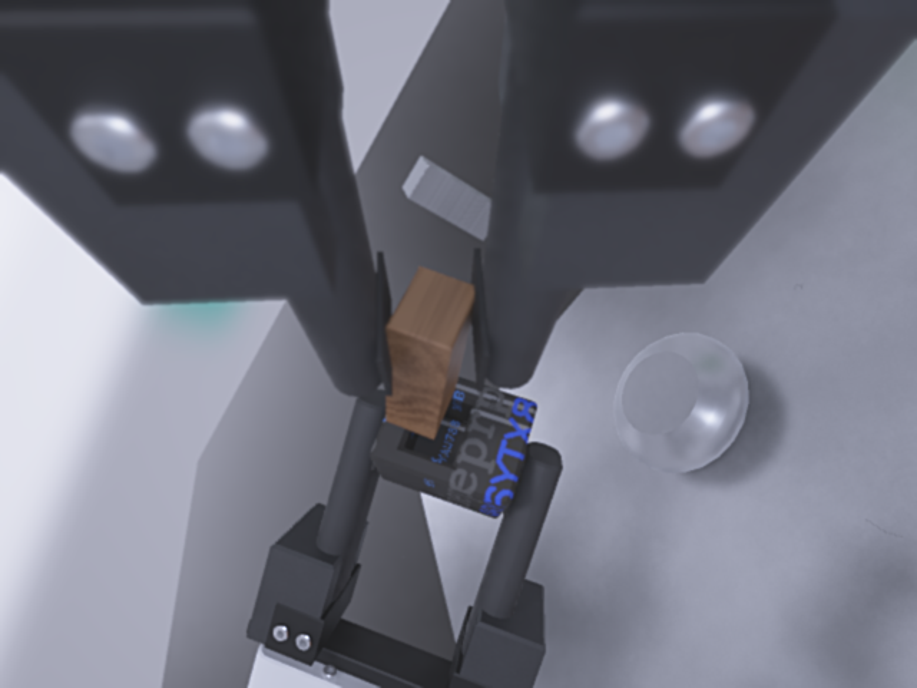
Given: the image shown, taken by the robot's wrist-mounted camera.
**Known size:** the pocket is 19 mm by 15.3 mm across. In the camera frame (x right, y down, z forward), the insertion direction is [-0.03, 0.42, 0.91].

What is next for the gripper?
Swing the gripped workpiece's rear end 6° left and 8° toward the camera, pivoting on its leading end. Shift the gripped workpiece 0.44 cm right and 0.27 cm toward the camera. Then guide it straight in.
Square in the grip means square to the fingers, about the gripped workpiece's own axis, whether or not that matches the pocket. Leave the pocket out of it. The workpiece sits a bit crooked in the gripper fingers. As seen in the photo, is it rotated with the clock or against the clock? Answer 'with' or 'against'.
with
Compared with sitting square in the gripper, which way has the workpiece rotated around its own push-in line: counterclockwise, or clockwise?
It has rotated clockwise, by 23 degrees.
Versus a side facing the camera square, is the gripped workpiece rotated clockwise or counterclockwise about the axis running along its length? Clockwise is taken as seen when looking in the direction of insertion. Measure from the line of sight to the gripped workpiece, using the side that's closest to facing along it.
Clockwise
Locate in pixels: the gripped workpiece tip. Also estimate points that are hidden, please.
x=421, y=403
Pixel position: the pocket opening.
x=438, y=424
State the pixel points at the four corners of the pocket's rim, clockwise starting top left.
x=425, y=388, x=473, y=404, x=452, y=463, x=403, y=446
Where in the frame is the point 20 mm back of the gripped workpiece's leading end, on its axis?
x=426, y=367
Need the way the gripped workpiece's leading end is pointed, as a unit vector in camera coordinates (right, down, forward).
[-0.12, 0.54, 0.83]
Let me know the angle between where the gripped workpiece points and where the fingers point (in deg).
10°
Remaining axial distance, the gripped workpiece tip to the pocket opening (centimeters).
1.29 cm
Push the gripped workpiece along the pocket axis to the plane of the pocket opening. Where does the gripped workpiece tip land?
x=423, y=417
